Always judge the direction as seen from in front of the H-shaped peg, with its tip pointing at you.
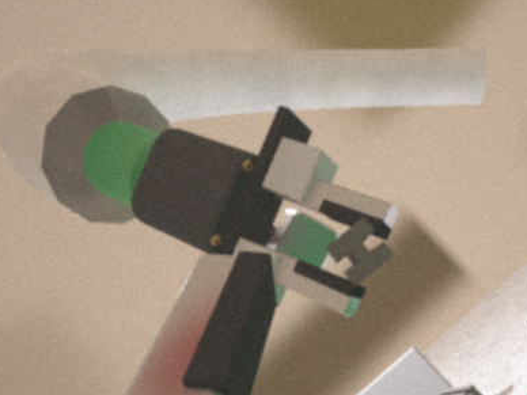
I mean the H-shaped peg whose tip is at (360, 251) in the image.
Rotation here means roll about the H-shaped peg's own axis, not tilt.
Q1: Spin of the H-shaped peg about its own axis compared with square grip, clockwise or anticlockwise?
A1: clockwise
